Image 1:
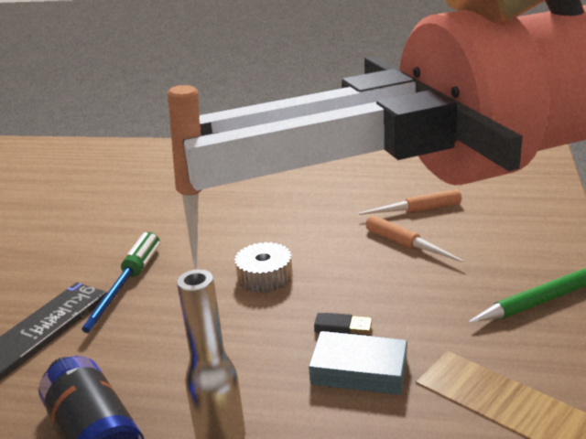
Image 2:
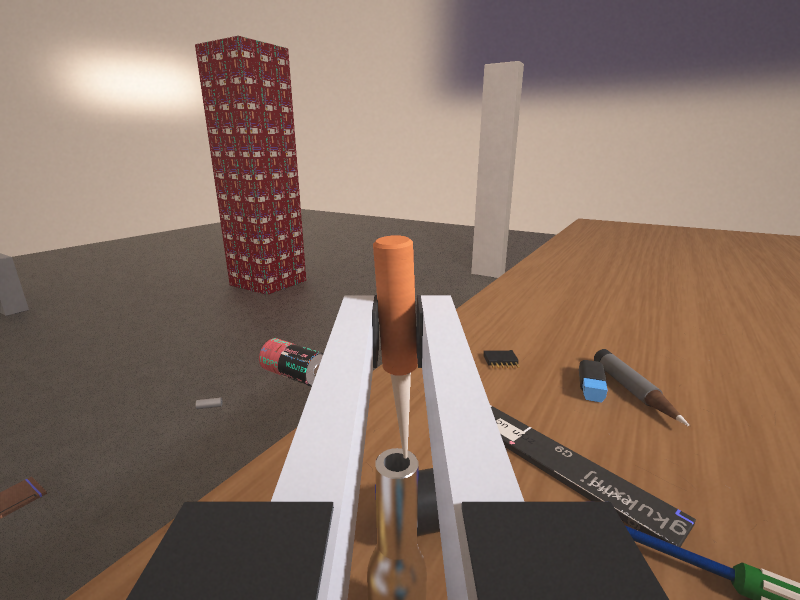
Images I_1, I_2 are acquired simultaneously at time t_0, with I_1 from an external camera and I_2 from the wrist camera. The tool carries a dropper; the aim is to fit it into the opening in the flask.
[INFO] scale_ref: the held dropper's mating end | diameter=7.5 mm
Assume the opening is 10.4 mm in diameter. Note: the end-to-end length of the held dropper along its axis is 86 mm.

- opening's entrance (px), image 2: (396, 462)
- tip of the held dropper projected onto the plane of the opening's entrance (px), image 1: (196, 274)
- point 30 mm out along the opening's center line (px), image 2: (396, 396)
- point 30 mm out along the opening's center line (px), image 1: (185, 222)
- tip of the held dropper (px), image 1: (195, 267)
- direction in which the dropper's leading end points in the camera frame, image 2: [0.05, 0.91, 0.40]
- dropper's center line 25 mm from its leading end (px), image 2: (402, 404)
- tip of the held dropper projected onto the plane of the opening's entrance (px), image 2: (405, 465)
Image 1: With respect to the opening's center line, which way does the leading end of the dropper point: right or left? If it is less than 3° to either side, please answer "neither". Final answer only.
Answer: left
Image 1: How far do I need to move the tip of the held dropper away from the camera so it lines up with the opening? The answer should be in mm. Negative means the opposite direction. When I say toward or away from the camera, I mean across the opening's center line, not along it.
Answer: -3.5
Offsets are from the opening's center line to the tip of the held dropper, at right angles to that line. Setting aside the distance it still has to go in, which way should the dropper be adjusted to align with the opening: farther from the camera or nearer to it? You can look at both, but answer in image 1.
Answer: Nearer
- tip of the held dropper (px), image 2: (405, 457)
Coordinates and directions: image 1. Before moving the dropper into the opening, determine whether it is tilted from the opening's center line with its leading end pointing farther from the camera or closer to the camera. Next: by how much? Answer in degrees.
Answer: 2° farther
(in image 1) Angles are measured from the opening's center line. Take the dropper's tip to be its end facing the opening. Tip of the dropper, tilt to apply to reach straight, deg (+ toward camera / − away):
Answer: 2°
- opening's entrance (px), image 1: (194, 279)
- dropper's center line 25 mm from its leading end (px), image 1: (192, 221)
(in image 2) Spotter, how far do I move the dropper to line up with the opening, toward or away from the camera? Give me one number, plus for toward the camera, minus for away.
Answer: -1.5 mm
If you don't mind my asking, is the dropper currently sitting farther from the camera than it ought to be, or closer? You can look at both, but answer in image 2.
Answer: closer
